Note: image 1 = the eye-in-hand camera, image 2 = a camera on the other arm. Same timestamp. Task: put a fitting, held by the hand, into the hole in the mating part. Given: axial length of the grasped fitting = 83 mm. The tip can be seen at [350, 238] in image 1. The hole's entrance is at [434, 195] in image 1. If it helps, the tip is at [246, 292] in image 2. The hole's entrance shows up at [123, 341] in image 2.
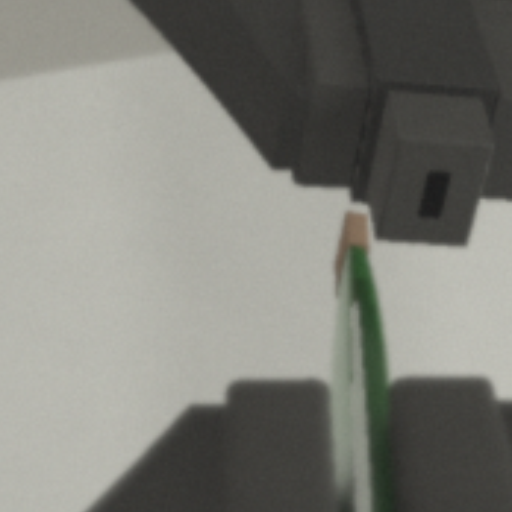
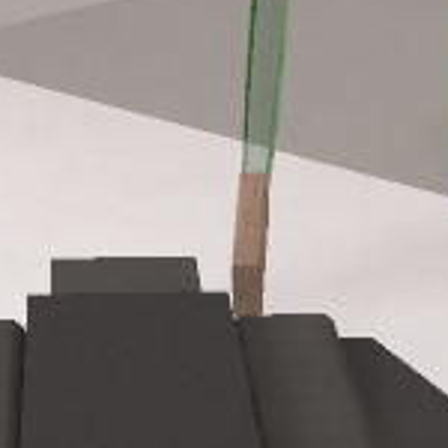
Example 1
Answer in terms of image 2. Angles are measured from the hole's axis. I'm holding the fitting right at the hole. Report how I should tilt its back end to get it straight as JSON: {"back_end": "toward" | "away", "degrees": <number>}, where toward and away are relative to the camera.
{"back_end": "away", "degrees": 18}
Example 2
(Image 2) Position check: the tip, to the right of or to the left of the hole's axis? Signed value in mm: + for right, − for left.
9.8
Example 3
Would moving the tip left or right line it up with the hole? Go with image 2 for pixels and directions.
Left
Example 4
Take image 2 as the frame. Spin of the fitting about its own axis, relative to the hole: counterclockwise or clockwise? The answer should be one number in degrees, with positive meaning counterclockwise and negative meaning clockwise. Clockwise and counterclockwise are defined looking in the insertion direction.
-3
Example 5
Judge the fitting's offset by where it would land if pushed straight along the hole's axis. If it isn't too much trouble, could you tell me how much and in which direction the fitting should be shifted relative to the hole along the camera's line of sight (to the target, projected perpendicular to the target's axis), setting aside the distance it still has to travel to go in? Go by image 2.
1.7 mm toward the camera
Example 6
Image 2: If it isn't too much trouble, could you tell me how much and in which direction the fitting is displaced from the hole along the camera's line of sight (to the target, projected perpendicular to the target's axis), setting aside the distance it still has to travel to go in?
1.7 mm away from the camera
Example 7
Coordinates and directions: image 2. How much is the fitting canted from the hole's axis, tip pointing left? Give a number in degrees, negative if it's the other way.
11
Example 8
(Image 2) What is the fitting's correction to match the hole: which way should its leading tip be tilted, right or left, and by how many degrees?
Right, 11 degrees
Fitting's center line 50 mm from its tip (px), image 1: [359, 436]
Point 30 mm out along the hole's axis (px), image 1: [480, 380]
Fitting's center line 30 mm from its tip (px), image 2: [264, 65]
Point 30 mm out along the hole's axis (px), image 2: [112, 190]
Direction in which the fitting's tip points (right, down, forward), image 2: [-0.14, 0.68, -0.72]
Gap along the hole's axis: 8.7 mm
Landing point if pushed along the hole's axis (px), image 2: [258, 342]
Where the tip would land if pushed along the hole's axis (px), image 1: [342, 190]
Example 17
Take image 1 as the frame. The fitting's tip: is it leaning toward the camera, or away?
away
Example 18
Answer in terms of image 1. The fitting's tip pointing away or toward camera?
away
